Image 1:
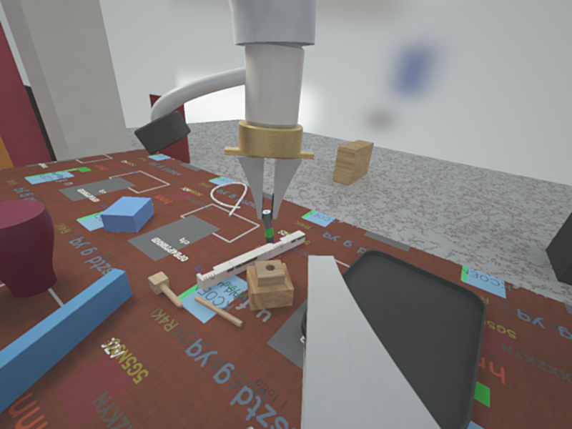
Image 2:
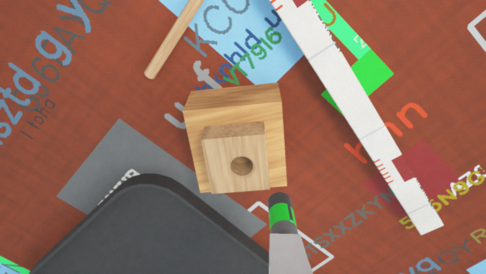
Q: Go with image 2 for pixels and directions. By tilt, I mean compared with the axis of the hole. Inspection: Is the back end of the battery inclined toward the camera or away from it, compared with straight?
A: The back end is inclined 8.9° toward the camera.
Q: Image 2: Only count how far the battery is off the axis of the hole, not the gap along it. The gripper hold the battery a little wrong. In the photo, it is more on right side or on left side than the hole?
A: Right side
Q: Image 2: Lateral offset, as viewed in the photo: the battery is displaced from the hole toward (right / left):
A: Right
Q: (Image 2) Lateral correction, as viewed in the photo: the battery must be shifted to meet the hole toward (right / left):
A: Left
